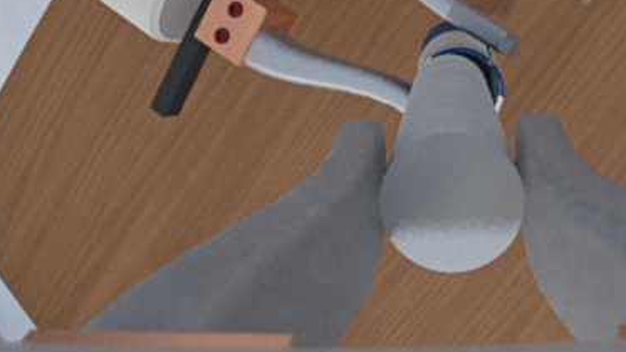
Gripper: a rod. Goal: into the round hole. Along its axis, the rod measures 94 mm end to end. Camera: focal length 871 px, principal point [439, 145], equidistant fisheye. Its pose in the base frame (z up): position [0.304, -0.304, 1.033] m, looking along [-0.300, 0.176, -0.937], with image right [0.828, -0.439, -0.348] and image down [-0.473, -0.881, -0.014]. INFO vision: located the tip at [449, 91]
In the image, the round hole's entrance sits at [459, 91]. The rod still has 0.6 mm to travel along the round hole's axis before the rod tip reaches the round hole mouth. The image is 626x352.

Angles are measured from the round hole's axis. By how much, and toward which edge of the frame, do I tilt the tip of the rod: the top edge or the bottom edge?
3° toward the top edge

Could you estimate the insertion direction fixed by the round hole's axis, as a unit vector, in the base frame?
[-0.17, 0.39, -0.91]

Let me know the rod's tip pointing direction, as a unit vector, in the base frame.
[-0.20, 0.34, -0.92]

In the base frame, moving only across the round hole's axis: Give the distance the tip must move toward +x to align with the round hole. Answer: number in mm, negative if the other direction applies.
2
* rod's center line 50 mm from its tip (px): [450, 132]
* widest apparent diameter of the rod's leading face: 74 px
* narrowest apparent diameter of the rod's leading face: 73 px
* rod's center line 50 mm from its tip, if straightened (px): [451, 148]
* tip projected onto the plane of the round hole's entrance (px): [449, 91]
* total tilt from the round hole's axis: 3°
